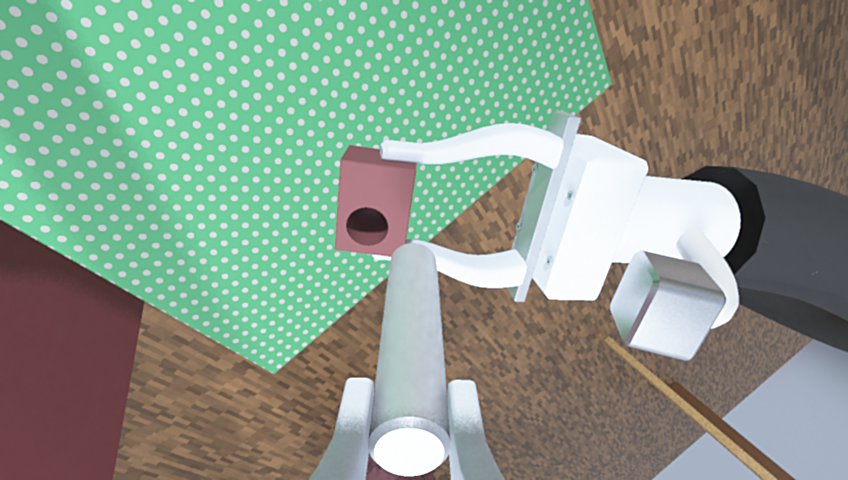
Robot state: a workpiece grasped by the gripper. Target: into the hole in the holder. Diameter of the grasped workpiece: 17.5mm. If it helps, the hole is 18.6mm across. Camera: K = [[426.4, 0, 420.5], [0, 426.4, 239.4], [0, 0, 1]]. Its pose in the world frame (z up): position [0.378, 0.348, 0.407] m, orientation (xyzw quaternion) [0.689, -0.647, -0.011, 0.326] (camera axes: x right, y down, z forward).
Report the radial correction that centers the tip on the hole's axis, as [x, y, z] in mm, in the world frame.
[-1.8, 18.7, -8.4]

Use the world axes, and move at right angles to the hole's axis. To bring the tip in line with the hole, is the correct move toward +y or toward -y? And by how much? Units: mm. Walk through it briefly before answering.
Move to the right ≈ -20.5 mm, along [0.00, -0.91, 0.41]
Move further from the camera ≈ 1.8 mm, along [-1.00, 0.00, 0.00]
y: -20.5 × -0.91 + 1.8 × 0.0 = 18.7 mm
Answer: +y, 18.7 mm

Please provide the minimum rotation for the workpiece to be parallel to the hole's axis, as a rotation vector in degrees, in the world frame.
[0, 0, 0]

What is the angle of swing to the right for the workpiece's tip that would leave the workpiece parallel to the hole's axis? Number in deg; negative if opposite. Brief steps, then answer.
Tip at (413, 261)
50 mm back along its center line: (411, 351)
If it were straight, that would be at (410, 351)
The difference has a component of 0.6 px to the right
At about 3.64 px/mm, that's 0.6 / 3.64 = 0.2 mm
Its tail end leans asin(0.2 / 50) = 0° that way
Answer: 0

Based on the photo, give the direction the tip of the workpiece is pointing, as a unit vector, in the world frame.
[0.00, -0.41, -0.91]
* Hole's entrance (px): (367, 226)
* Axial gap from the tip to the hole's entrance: 28.6 mm
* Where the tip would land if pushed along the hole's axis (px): (414, 230)
